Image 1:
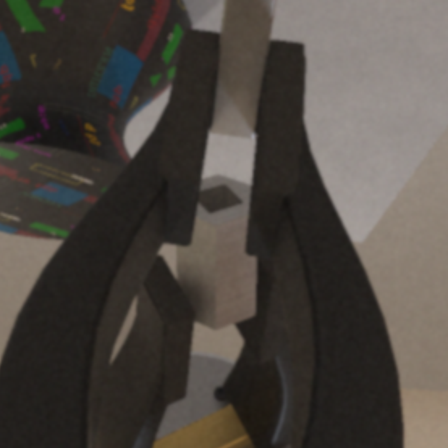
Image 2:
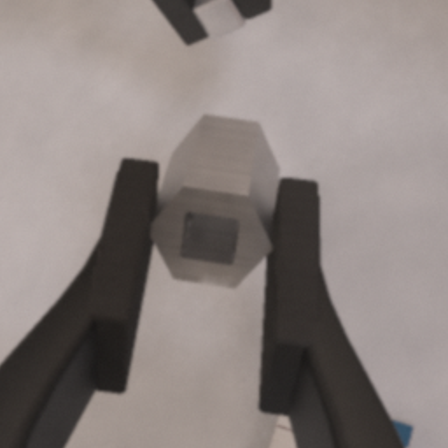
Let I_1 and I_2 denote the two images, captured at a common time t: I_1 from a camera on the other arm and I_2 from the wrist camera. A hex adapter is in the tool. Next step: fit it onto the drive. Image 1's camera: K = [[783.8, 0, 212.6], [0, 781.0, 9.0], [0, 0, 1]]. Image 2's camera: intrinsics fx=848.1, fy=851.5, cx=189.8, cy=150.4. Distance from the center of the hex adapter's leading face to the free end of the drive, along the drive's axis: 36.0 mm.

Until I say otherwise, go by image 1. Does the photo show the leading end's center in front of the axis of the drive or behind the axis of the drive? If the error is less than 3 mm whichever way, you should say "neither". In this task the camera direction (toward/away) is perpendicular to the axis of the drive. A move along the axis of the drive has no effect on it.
Behind
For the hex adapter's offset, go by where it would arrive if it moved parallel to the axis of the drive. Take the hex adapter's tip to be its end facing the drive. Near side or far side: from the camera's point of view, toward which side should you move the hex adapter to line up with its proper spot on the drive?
Near side
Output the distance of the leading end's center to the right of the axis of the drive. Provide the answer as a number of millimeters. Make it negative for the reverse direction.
-1.7
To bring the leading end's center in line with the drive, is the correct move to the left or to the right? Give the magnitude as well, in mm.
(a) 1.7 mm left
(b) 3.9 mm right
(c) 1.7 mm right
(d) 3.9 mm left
c
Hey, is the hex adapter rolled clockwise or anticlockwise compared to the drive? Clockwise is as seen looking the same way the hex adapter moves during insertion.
Clockwise
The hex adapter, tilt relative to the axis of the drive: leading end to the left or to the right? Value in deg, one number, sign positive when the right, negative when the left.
-6
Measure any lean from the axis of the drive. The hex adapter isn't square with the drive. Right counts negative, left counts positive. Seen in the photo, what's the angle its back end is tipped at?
-6°
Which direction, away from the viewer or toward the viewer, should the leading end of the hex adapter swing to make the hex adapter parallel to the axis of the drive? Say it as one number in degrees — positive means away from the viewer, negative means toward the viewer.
-13
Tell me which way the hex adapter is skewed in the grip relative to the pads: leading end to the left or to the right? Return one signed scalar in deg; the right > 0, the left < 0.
3
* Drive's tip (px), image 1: (233, 124)
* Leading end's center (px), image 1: (217, 198)
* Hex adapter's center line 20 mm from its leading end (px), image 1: (216, 264)
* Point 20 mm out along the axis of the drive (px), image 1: (225, 190)
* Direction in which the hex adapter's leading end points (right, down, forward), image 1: [0.00, -0.94, -0.34]
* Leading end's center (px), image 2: (225, 159)
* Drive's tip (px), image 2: (219, 20)
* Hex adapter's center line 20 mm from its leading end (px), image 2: (216, 207)
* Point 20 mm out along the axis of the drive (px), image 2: (211, 69)
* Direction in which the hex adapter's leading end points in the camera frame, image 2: [0.13, -0.45, 0.89]
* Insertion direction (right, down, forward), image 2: [0.11, -0.65, 0.75]
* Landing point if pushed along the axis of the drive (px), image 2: (237, 61)
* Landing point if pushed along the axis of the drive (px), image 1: (230, 86)
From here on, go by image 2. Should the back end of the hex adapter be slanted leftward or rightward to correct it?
It should be slanted rightward.
